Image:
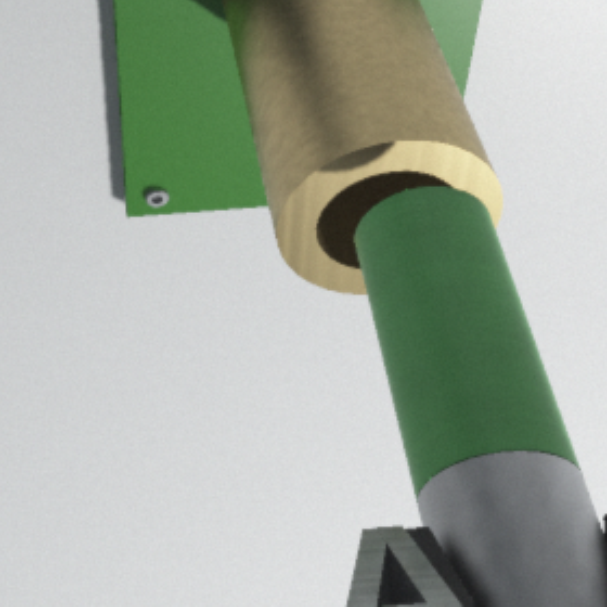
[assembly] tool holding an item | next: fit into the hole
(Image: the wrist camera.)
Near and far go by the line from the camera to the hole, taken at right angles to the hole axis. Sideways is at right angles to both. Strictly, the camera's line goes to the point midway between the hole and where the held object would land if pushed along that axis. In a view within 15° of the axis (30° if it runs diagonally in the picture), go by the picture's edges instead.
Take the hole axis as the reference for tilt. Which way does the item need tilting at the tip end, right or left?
Left
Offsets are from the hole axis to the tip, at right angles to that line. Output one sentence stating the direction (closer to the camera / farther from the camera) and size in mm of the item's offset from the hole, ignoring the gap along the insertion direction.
The item is 8.9 mm closer to the camera.
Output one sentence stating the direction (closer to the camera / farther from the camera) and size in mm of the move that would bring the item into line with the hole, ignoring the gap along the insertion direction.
Move it 8.9 mm farther from the camera.
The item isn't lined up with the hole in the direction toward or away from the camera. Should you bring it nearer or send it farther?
Farther
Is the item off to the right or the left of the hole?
It's off to the right.
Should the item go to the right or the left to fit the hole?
It should go to the left.
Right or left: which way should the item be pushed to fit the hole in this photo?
It should be pushed to the left.
